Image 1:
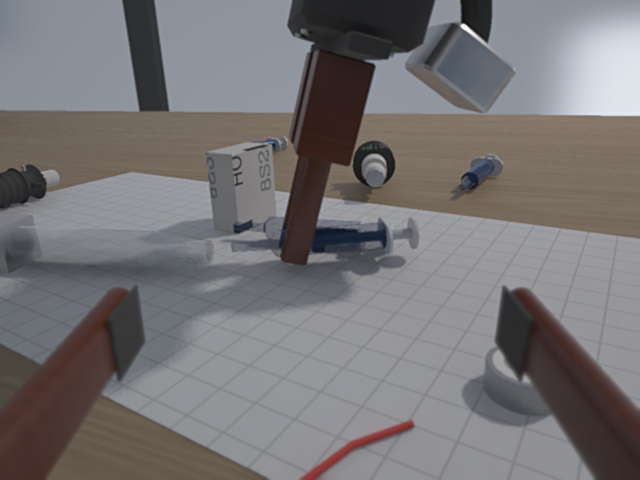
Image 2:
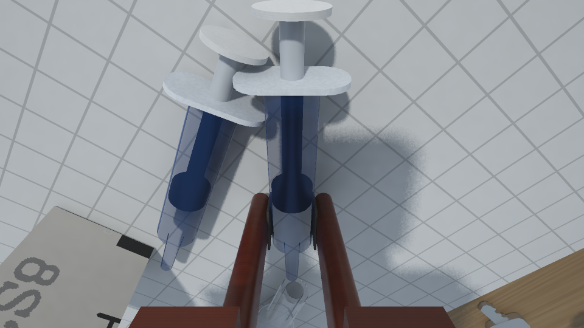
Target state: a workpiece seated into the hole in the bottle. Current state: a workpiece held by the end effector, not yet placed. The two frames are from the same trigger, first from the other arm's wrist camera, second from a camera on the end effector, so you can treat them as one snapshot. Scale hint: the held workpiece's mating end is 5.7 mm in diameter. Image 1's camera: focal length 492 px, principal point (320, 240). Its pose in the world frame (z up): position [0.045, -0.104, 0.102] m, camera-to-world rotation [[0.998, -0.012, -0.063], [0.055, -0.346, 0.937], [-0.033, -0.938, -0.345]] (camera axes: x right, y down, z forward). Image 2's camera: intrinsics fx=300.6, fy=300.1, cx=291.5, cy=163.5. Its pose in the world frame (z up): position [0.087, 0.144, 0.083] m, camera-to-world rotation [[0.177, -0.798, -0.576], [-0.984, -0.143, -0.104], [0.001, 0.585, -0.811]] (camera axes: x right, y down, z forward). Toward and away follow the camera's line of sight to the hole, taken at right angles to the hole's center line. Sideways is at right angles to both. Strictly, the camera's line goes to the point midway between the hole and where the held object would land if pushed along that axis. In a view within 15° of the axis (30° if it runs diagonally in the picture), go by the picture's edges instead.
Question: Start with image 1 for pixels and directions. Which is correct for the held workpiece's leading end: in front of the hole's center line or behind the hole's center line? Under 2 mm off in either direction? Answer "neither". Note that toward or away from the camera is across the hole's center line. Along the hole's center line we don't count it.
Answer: behind

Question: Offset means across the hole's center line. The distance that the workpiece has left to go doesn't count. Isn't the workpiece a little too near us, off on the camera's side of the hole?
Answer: No

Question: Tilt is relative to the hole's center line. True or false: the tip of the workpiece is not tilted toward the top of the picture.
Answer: True

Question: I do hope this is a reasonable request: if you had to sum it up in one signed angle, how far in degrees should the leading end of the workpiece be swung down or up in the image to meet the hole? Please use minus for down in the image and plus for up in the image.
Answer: +7°

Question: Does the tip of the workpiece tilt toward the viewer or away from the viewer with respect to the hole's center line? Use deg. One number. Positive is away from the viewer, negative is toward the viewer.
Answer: -17
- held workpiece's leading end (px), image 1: (232, 247)
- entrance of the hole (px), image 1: (209, 252)
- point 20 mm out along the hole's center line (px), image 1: (247, 253)
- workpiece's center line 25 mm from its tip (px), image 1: (281, 243)
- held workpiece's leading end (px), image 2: (292, 275)
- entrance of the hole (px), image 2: (294, 289)
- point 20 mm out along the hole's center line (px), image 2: (311, 261)
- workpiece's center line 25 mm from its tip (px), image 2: (292, 233)
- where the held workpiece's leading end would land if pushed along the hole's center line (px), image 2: (284, 289)
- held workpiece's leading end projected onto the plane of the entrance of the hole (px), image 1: (212, 246)

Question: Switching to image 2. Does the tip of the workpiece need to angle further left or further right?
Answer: Further left
